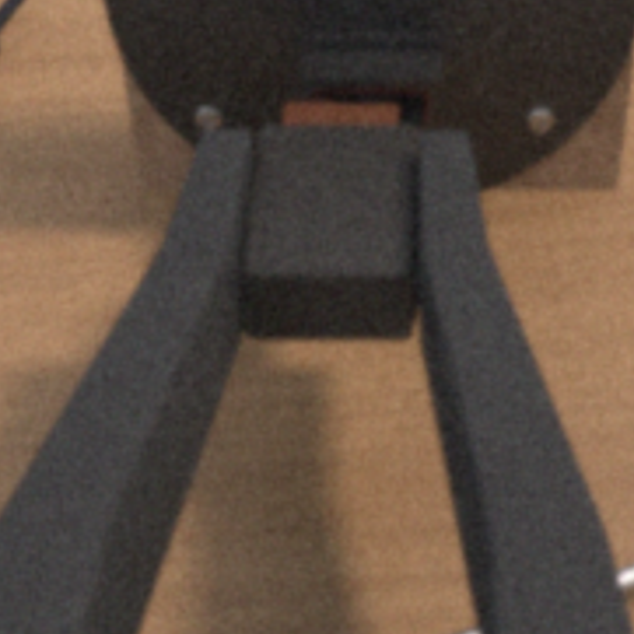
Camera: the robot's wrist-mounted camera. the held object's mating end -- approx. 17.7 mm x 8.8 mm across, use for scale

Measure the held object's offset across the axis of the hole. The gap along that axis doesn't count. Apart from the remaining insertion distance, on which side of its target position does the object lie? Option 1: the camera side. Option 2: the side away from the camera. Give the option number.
1
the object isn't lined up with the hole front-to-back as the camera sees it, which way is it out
forward, toward the camera
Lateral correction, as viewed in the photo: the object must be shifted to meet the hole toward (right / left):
Right
